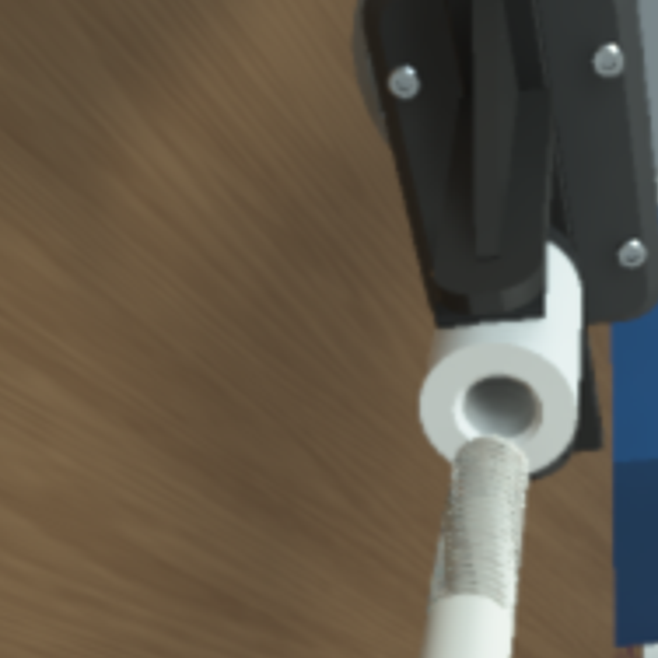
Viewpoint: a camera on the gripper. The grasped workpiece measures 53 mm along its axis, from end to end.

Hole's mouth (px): (498,412)
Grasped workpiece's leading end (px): (490,465)
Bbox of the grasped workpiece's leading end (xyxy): [453, 434, 526, 495]
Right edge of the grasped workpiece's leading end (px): (526,469)
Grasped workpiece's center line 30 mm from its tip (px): (465,652)
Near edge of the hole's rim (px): (502,380)
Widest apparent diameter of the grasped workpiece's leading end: 73 px
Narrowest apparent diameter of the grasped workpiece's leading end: 60 px
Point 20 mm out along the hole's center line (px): (487,503)
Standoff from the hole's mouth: 26 mm
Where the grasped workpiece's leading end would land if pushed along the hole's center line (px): (505,345)

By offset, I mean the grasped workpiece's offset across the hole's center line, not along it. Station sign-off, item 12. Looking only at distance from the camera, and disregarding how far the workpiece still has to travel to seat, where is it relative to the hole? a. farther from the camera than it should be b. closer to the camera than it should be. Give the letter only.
b

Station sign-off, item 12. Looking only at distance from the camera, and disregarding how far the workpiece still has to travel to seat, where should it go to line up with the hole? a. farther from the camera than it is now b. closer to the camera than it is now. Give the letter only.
a

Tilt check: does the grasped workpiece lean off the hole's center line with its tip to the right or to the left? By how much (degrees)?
0 deg
